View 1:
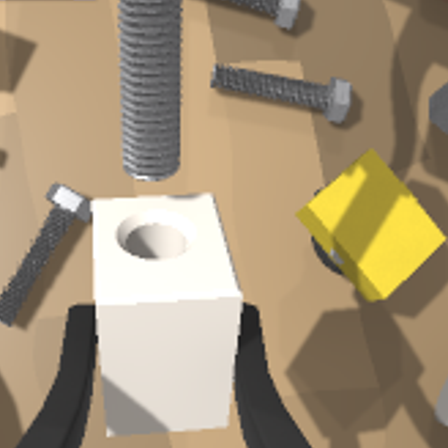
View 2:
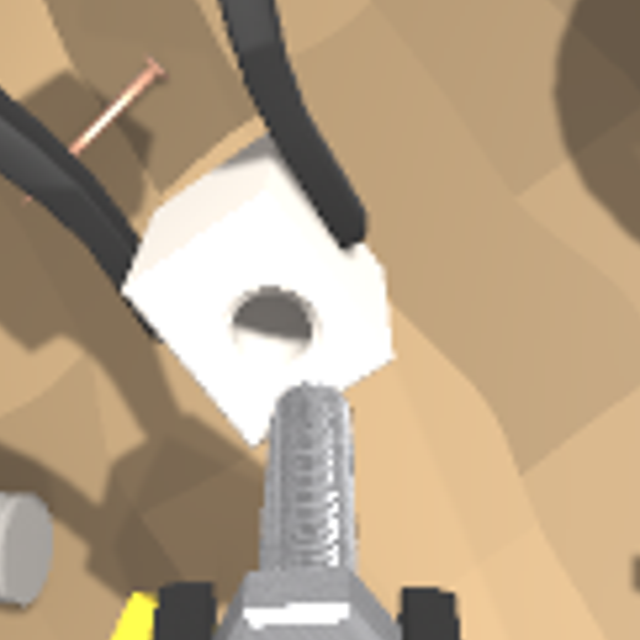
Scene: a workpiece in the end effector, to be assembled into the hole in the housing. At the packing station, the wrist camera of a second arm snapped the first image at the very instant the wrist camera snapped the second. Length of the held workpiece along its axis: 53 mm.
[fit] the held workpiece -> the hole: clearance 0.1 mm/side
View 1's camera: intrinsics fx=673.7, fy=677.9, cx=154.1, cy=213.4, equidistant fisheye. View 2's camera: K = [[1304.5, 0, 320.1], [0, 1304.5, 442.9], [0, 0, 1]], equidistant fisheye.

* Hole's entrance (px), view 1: (156, 233)
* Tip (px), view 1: (151, 166)
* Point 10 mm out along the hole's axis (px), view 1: (156, 183)
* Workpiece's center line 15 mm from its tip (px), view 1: (150, 86)
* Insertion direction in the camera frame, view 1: [0.00, 0.81, 0.59]
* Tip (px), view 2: (311, 415)
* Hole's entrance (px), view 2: (270, 336)
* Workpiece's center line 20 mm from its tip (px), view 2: (309, 498)
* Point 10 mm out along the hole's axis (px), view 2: (267, 369)
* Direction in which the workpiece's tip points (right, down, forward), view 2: [0.01, -0.46, 0.89]
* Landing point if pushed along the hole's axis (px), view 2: (312, 389)
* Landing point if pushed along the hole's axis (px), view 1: (151, 202)
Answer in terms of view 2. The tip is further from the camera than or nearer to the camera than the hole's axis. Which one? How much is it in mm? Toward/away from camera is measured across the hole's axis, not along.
Further, 7 mm
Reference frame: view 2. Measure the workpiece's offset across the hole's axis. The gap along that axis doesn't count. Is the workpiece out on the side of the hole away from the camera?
Yes
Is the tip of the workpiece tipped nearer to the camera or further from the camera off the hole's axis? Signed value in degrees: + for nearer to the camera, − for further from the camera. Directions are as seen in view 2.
0
